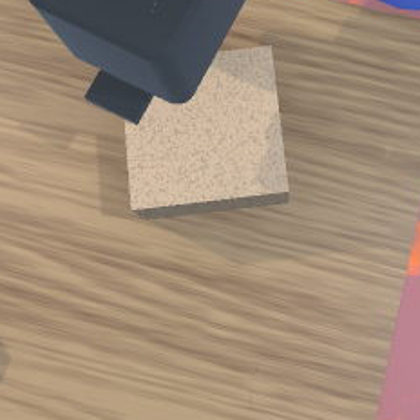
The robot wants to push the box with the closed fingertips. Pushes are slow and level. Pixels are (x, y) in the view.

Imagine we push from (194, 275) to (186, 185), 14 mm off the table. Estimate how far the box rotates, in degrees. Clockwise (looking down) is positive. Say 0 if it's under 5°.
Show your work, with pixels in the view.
In the view, it goes mostly up.
The center of mass is at (206, 134).
The push's line passes left of the center of mass.
Pushing up, left of the center of mass, turns it clockwise.
Answer: 14
